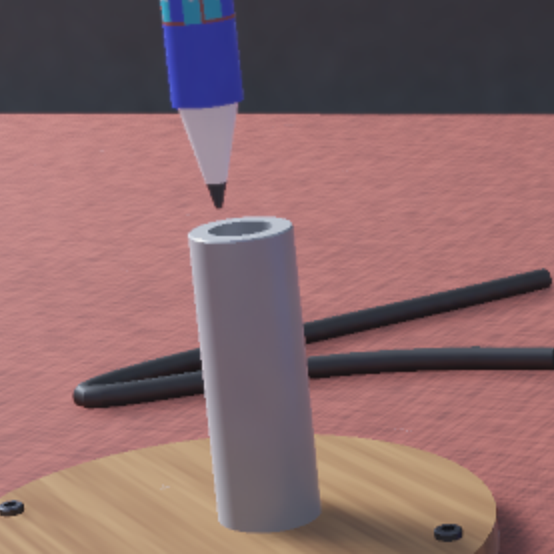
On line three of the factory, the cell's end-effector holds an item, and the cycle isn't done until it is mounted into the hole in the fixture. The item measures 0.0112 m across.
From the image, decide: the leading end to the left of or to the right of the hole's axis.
Left

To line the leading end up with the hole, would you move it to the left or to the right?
Right

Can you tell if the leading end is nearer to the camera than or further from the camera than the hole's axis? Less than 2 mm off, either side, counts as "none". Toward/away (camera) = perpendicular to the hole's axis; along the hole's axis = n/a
Nearer

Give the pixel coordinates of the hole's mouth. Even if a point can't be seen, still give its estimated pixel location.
(240, 228)

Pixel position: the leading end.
(219, 208)

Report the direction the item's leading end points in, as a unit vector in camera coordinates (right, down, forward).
[0.11, 0.99, 0.13]

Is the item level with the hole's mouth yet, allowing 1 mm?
No

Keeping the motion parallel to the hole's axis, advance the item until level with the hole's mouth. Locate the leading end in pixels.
(234, 356)
